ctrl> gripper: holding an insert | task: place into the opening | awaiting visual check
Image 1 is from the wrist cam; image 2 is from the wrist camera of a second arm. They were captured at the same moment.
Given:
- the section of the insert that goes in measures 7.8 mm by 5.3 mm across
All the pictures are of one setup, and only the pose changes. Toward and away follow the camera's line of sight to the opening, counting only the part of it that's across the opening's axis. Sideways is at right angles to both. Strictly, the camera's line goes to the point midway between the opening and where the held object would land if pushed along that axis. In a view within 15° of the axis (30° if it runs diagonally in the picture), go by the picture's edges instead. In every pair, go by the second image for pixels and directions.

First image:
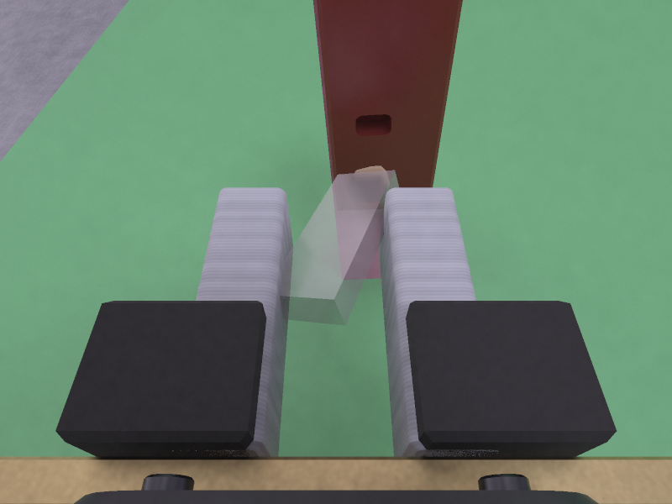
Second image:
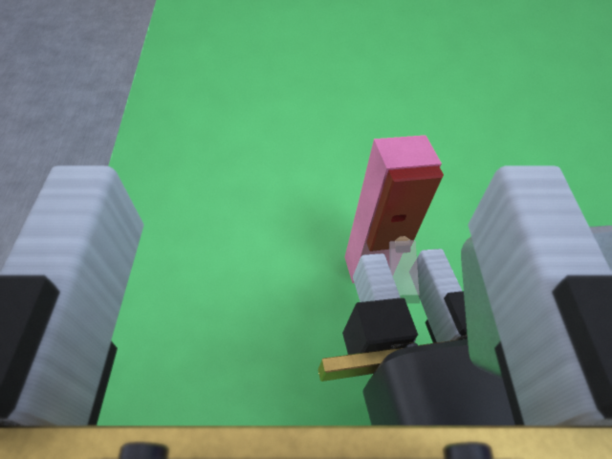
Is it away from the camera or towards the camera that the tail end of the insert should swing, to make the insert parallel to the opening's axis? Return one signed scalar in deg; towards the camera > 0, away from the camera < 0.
-17
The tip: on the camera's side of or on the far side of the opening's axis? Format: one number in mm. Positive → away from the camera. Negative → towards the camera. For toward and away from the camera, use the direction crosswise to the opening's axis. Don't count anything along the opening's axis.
4.5
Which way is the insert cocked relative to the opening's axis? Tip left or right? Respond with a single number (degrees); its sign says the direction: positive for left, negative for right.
-13
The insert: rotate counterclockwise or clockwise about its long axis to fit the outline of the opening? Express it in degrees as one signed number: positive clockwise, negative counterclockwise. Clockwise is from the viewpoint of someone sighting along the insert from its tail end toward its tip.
16
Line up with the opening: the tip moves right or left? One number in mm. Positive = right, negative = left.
2.1

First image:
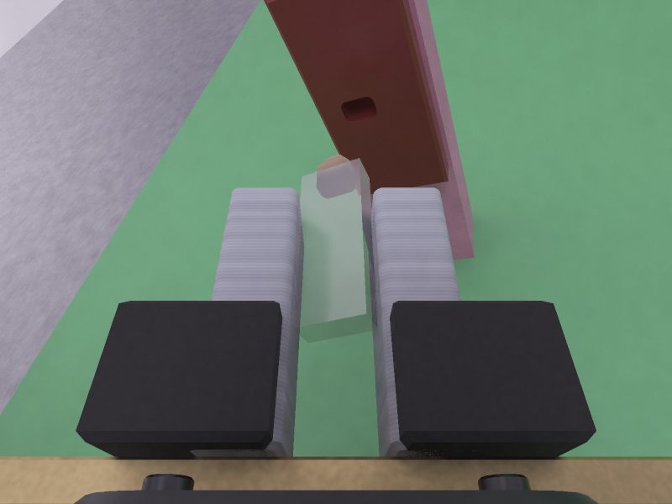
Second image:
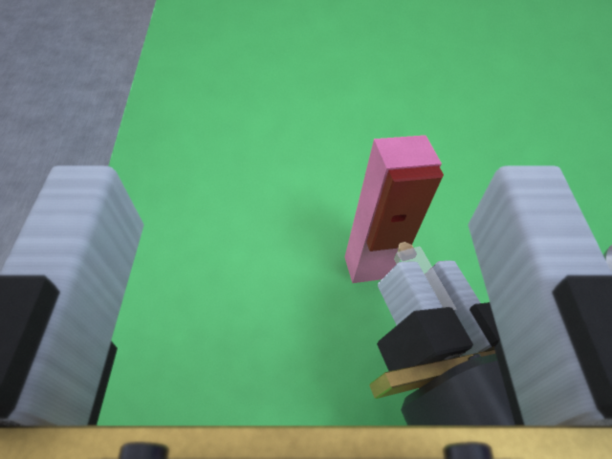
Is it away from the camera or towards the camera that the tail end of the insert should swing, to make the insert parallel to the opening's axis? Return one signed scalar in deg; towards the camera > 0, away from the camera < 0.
5
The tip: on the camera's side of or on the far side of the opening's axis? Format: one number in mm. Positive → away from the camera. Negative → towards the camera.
-1.5
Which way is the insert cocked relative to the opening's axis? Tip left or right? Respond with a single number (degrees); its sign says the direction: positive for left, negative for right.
6
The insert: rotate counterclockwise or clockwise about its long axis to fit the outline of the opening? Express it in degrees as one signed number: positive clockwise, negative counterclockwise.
2
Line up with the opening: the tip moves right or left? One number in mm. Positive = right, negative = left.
3.4

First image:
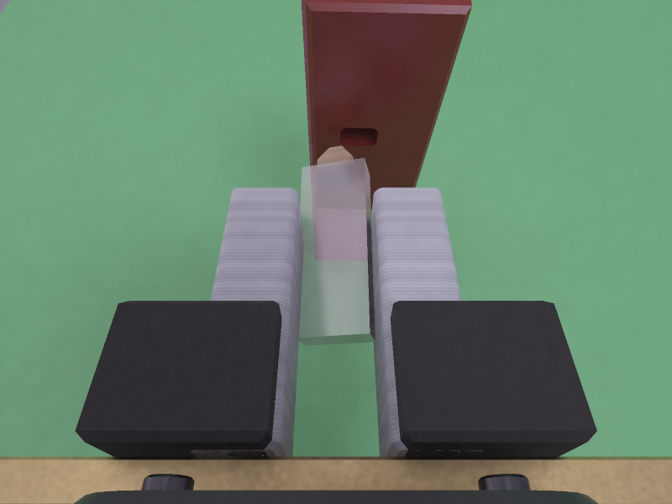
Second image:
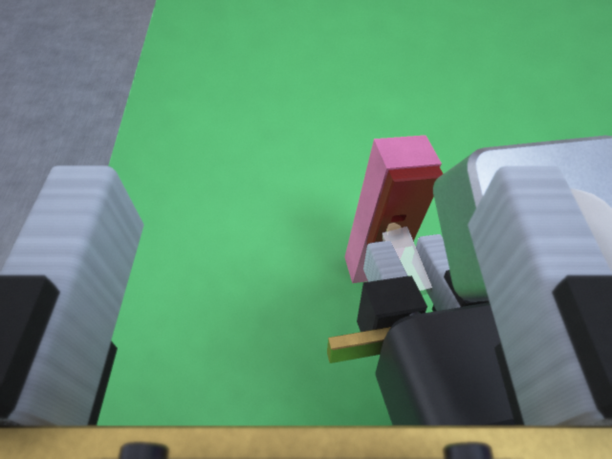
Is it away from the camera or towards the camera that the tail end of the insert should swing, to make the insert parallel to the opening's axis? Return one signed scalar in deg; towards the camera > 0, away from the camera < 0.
2
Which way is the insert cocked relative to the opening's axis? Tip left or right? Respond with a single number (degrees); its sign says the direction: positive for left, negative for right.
-1
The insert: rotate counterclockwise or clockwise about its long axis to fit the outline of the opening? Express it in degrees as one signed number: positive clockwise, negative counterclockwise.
15
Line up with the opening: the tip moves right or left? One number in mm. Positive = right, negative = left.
4.7

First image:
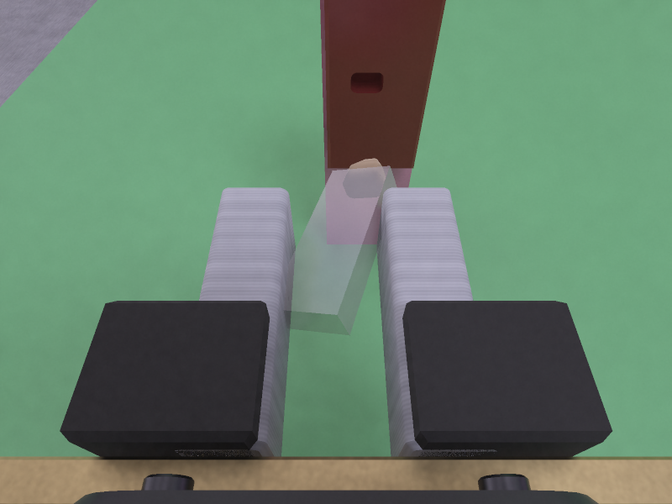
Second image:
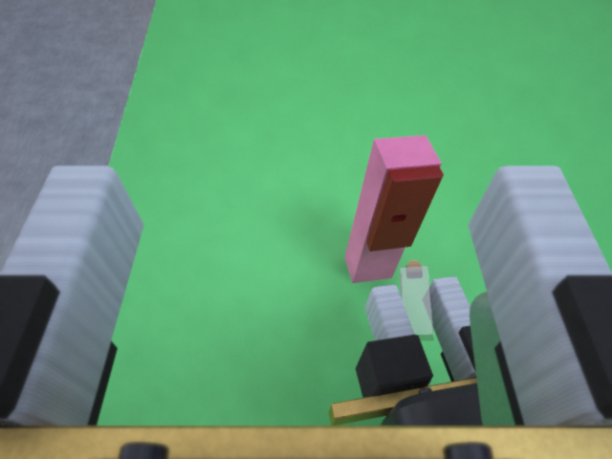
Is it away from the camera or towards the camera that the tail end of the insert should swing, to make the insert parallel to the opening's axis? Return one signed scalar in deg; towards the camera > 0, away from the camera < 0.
-9
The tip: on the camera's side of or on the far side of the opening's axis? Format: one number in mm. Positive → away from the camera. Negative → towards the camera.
2.9
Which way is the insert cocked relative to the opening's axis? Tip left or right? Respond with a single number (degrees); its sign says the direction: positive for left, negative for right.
-15
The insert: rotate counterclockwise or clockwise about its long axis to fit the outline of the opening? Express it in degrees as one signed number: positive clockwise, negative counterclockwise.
21
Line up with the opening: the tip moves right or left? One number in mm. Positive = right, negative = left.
1.4
